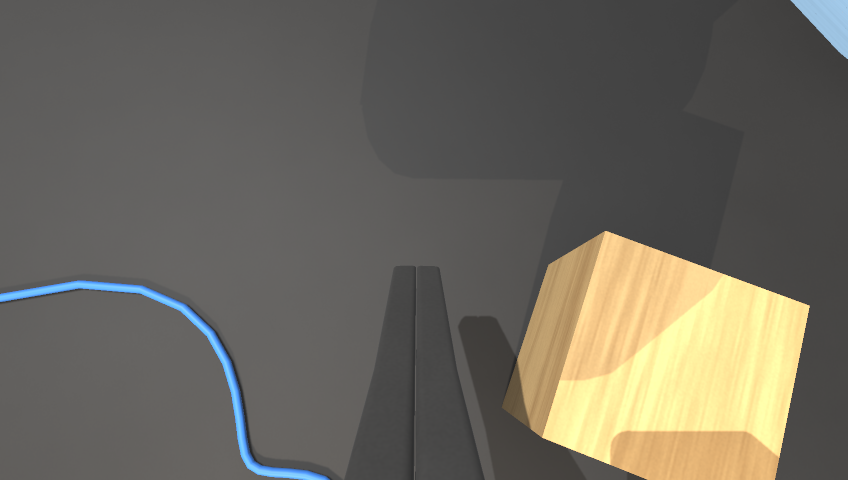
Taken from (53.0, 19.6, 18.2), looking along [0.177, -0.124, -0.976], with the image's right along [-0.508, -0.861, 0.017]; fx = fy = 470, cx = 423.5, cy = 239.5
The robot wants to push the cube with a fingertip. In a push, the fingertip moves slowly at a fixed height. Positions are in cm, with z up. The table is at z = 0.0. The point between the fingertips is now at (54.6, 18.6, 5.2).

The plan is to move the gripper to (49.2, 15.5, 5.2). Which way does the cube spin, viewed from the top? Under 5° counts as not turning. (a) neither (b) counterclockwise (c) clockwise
b

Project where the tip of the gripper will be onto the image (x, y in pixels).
(621, 388)

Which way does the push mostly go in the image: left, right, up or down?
right

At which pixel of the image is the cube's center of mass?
(631, 364)

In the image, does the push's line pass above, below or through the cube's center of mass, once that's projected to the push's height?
Below it

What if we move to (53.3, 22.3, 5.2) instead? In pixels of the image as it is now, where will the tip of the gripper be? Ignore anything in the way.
(319, 384)

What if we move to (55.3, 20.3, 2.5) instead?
(363, 293)

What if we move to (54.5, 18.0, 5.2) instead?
(437, 265)

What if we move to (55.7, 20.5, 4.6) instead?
(342, 277)

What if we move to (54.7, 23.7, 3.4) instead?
(271, 365)

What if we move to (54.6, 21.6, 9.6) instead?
(275, 319)
